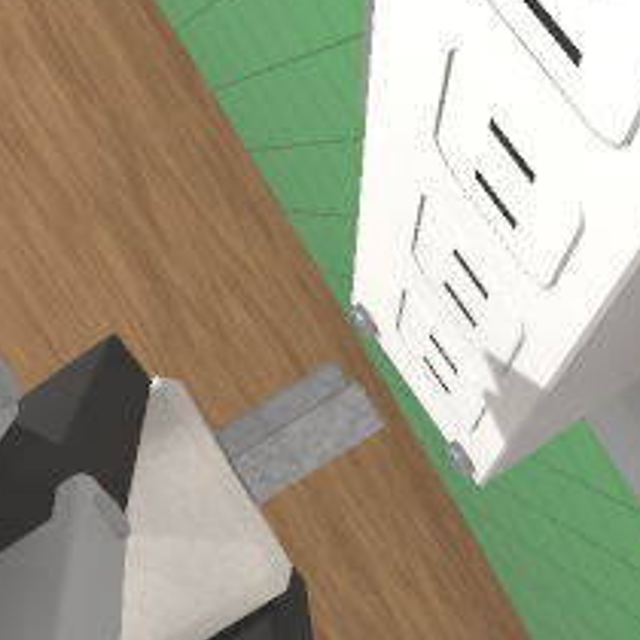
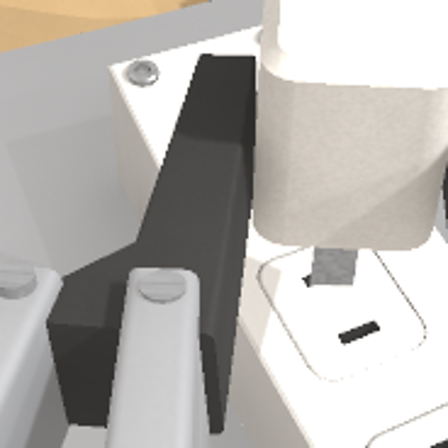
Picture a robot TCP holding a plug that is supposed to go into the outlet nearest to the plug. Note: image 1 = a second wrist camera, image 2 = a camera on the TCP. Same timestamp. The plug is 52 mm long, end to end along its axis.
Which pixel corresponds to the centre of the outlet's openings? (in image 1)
(465, 289)
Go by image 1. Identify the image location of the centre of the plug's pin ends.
(359, 390)
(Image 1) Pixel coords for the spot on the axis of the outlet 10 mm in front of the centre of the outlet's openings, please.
(399, 332)
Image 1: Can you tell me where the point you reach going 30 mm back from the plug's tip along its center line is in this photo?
(149, 520)
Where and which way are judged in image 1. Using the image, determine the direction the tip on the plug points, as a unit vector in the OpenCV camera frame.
[0.85, -0.53, -0.01]
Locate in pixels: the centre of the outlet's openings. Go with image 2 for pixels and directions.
(340, 303)
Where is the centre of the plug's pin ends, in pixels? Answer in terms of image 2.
(331, 250)
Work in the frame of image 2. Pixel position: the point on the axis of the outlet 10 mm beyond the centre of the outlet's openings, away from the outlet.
(345, 271)
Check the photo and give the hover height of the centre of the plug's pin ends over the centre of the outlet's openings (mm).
18 mm
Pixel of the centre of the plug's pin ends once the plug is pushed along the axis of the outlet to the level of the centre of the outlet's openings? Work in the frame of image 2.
(323, 312)
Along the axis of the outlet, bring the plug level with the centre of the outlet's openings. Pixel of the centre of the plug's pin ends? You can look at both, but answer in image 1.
(481, 310)
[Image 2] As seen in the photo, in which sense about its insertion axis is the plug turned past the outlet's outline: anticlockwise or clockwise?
clockwise
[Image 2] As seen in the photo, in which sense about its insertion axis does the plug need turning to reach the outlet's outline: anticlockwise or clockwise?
anticlockwise
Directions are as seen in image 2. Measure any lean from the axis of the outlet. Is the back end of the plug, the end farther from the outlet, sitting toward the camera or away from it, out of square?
Away from it
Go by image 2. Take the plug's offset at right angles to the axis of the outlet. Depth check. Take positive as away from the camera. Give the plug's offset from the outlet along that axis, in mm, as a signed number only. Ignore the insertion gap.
-2
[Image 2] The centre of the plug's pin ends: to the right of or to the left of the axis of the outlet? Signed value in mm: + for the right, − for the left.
-3
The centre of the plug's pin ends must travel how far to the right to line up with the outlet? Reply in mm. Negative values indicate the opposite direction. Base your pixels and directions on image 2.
3
